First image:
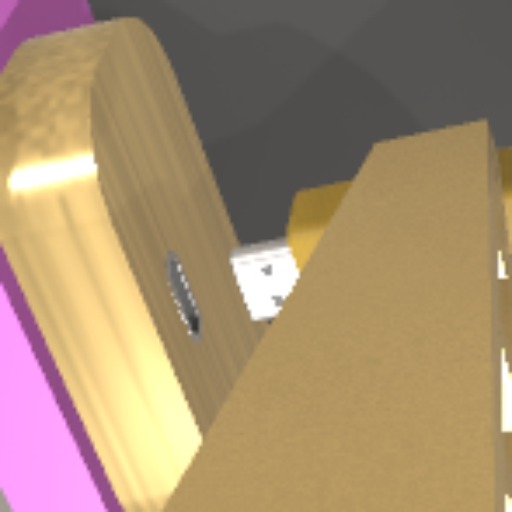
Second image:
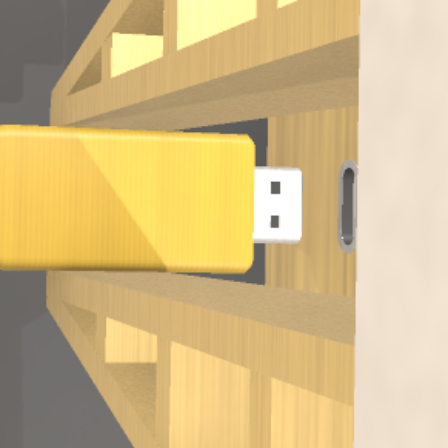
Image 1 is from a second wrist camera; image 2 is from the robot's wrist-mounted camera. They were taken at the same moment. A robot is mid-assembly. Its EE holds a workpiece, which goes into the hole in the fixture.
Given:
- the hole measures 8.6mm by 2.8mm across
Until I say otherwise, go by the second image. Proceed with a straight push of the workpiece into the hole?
Yes. It's lined up and straight, so guide it straight in.
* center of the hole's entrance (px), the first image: x=184, y=297
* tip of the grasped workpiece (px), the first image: x=242, y=285
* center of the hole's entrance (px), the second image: x=348, y=206
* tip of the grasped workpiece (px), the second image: x=298, y=205
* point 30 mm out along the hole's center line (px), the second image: x=88, y=199
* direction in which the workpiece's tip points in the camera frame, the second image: [0.97, 0.03, 0.22]
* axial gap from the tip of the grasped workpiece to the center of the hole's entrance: 0.61 cm
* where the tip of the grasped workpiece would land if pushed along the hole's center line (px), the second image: x=349, y=207
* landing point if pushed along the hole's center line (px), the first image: x=184, y=297
